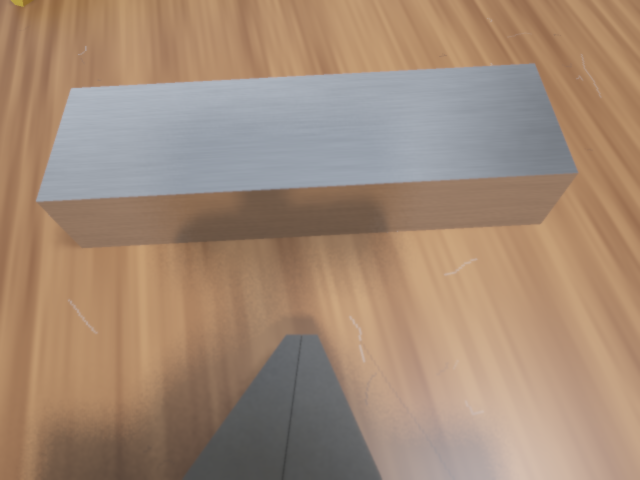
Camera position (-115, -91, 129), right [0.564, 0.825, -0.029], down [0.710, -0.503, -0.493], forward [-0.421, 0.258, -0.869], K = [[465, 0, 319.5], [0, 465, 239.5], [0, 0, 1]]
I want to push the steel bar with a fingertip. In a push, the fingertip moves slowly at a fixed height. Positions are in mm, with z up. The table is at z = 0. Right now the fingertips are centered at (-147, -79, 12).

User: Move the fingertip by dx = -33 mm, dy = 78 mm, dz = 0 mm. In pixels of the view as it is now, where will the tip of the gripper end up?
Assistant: (446, 136)

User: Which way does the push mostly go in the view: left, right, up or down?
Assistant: up

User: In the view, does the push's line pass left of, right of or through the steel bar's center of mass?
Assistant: Right of it

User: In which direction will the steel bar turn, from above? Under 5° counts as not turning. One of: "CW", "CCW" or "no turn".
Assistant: CCW
